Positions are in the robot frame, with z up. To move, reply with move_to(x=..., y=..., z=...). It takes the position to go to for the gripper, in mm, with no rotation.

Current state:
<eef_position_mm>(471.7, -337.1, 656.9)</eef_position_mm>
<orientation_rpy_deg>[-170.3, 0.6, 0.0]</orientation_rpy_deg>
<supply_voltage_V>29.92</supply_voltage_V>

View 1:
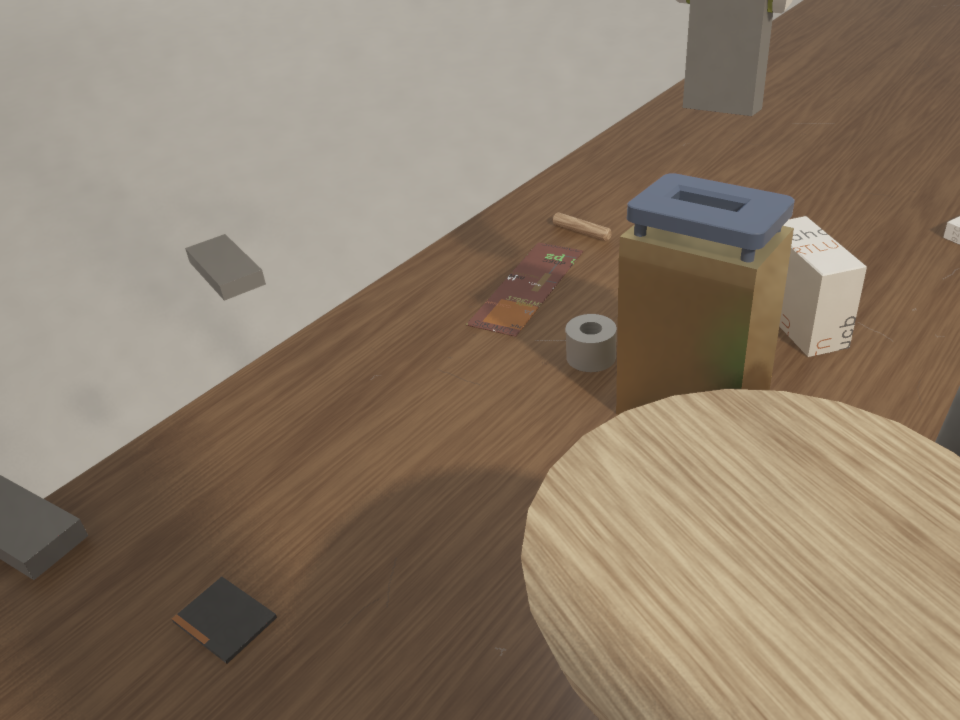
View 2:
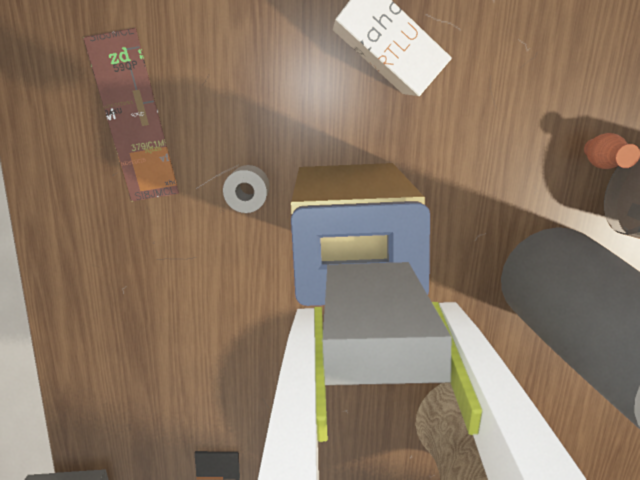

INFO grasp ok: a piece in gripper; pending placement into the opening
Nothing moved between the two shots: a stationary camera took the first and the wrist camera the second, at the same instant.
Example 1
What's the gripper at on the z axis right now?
656.9

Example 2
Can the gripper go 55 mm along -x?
move_to(x=416.7, y=-337.1, z=656.9)
